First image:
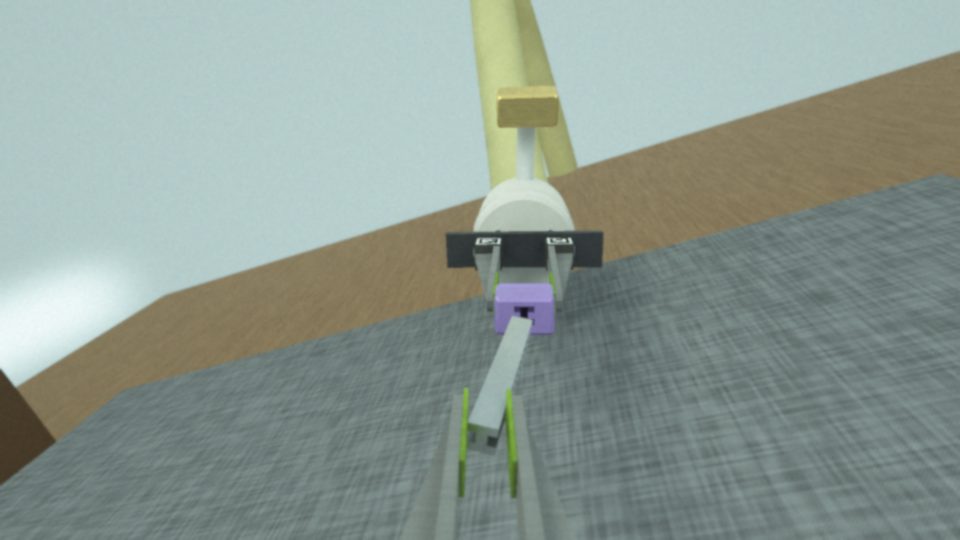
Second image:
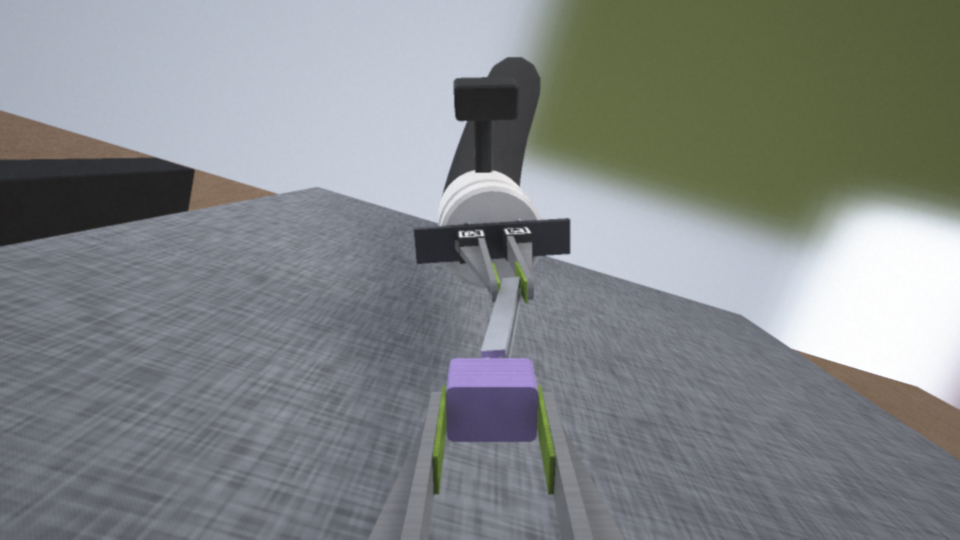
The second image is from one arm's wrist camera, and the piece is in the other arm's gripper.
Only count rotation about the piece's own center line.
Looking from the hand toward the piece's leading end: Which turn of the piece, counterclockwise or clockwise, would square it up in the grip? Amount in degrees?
Counterclockwise, 6 deg
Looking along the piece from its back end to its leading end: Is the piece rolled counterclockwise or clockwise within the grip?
Clockwise
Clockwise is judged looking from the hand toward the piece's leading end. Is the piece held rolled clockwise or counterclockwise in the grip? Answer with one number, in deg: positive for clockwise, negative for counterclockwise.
6
